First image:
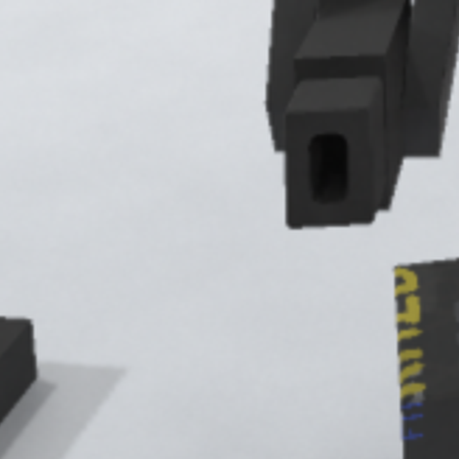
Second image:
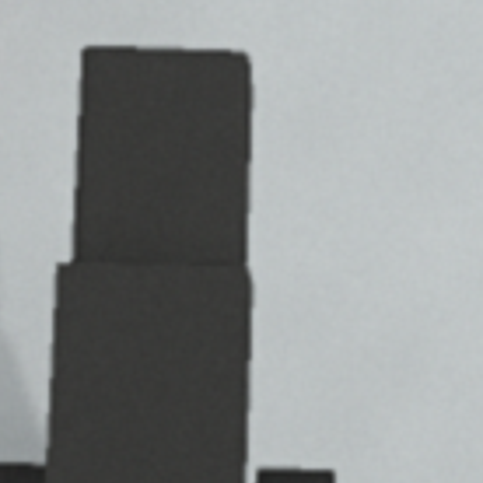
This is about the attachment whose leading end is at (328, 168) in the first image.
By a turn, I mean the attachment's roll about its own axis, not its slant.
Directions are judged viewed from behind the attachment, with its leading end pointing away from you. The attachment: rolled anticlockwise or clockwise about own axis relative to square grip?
Clockwise

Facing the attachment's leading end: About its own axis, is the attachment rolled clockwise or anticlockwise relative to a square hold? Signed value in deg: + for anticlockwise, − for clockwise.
5

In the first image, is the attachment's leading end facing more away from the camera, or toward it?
Toward
